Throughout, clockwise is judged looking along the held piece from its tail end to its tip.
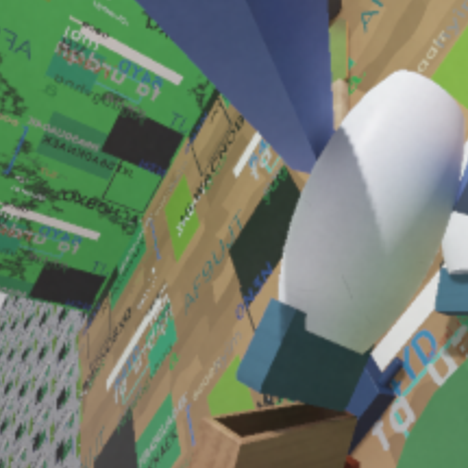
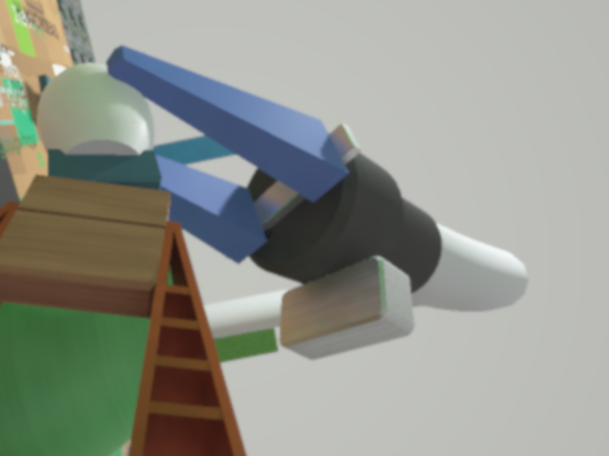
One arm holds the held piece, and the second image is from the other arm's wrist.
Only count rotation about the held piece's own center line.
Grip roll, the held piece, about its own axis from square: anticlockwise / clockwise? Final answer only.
clockwise

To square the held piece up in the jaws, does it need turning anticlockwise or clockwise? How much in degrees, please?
29 degrees anticlockwise

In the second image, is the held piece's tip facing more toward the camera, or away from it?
toward
